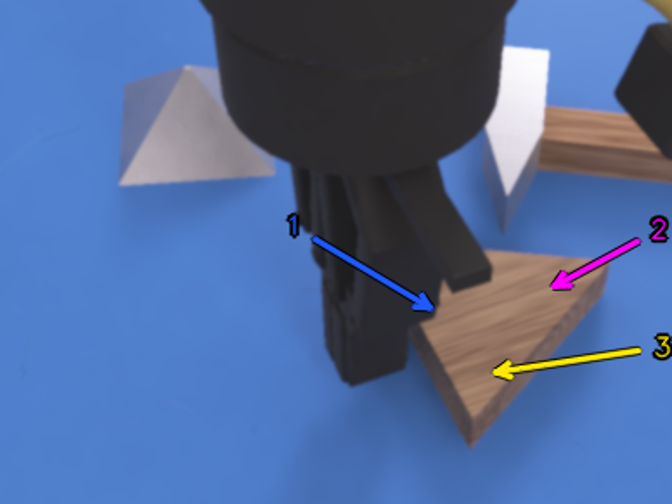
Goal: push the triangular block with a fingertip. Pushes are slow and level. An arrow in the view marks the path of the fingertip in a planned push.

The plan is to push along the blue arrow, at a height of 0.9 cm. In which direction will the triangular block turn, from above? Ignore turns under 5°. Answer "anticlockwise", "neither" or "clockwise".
clockwise
